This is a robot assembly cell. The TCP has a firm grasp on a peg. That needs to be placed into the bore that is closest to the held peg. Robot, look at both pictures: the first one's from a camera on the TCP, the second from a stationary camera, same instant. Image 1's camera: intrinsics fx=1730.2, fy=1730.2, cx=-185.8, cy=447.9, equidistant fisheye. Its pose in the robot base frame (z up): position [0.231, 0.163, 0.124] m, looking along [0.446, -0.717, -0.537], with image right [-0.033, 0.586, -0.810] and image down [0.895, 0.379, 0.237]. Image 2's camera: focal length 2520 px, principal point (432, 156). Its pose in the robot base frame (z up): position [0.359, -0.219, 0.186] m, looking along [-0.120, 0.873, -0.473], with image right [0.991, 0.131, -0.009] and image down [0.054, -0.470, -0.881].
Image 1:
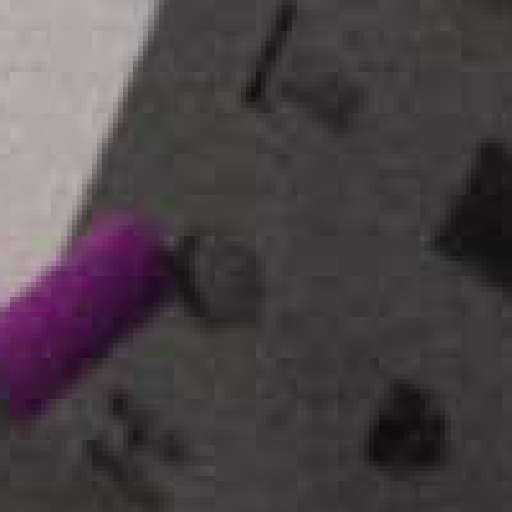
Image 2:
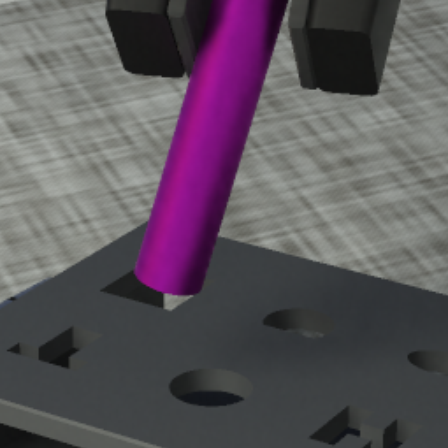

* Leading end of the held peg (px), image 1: (137, 263)
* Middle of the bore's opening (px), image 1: (218, 281)
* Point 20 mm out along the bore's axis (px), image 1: (94, 337)
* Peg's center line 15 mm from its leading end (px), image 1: (38, 345)
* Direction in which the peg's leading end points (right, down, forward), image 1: [0.68, -0.54, 0.50]
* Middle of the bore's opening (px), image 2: (211, 387)
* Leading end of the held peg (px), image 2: (168, 278)
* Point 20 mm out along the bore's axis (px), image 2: (213, 252)
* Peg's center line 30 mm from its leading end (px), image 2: (228, 75)
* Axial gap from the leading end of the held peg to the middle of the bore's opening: 15.1 mm
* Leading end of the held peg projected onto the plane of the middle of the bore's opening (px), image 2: (166, 380)
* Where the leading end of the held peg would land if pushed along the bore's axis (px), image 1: (229, 225)
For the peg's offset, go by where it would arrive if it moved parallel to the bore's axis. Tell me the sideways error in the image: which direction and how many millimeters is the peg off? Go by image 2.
Left, 6.0 mm
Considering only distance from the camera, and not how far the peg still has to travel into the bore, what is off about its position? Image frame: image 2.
It is too far from the camera
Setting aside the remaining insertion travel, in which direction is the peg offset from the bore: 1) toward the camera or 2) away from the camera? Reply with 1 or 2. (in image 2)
2
